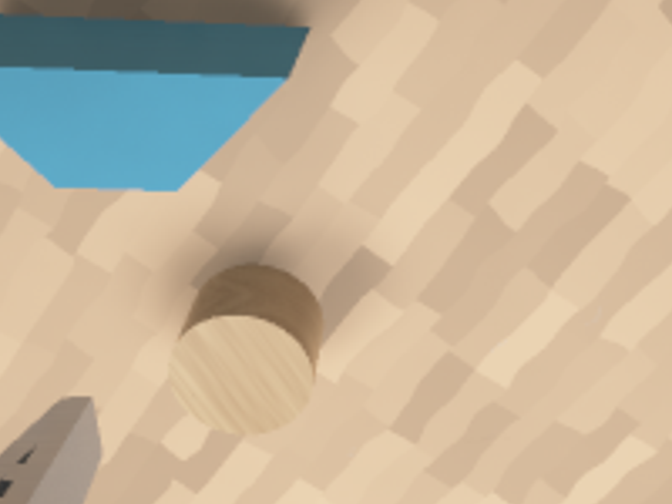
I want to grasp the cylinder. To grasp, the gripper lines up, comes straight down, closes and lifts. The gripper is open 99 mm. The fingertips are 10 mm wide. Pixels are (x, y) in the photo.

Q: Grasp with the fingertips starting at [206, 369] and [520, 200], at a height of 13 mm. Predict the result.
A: A finger hits the cylinder on the way in.
